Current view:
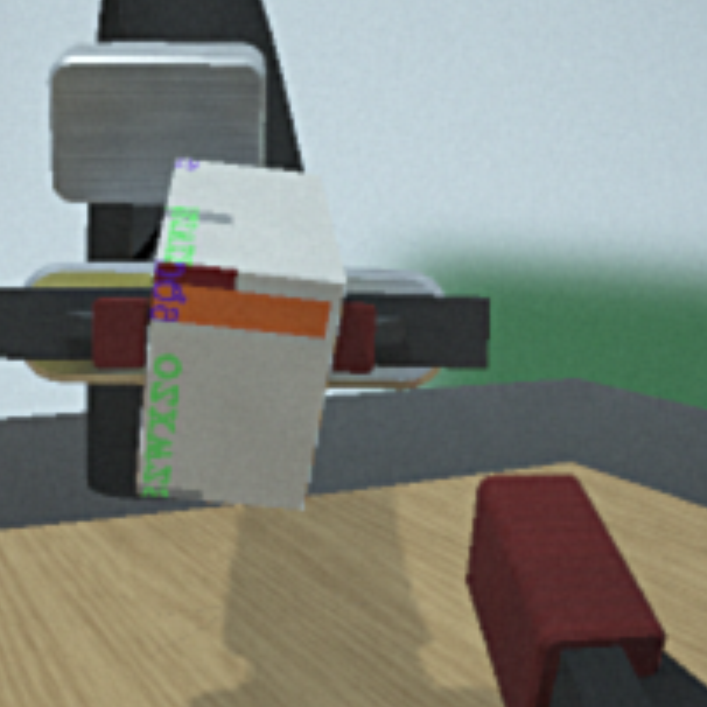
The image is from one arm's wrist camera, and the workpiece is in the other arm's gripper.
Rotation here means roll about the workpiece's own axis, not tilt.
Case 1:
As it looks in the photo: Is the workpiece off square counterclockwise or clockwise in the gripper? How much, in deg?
clockwise, 6°
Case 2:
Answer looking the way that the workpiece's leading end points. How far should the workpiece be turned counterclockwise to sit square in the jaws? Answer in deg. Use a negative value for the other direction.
-6
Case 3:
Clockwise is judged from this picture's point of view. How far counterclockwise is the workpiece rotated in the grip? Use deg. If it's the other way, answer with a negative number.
-6
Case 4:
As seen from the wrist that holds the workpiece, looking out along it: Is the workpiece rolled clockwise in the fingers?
no
